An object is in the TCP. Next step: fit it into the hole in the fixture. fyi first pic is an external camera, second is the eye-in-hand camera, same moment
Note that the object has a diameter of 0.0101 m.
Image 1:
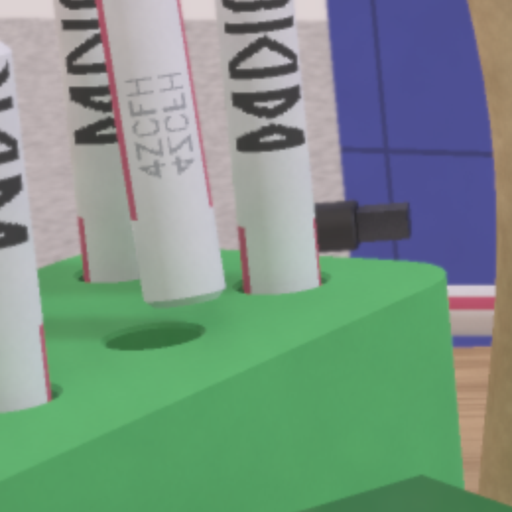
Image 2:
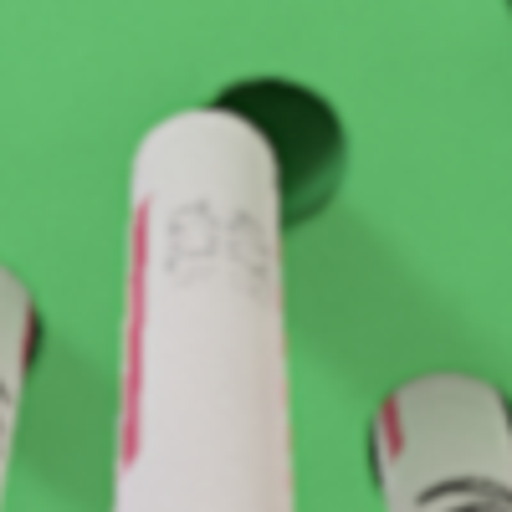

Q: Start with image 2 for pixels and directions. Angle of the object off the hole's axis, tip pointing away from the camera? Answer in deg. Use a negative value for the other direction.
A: -9
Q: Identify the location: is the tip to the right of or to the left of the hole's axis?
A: Left
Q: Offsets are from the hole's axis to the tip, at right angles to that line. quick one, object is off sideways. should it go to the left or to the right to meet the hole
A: to the right
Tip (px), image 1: [186, 302]
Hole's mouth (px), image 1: [153, 335]
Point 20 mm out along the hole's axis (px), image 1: [135, 177]
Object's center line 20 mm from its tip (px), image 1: [160, 143]
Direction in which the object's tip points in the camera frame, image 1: [0.15, 0.99, 0.06]
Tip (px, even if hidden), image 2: [204, 170]
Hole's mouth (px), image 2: [268, 157]
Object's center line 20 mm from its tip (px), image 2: [204, 294]
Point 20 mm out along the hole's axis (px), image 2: [275, 234]
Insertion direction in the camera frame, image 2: [0.00, -0.31, 0.95]
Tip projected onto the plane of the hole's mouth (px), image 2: [204, 158]
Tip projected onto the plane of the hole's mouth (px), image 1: [188, 328]
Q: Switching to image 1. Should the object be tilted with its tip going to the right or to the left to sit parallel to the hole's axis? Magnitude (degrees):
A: 3° left
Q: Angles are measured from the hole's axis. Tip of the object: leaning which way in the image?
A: Right
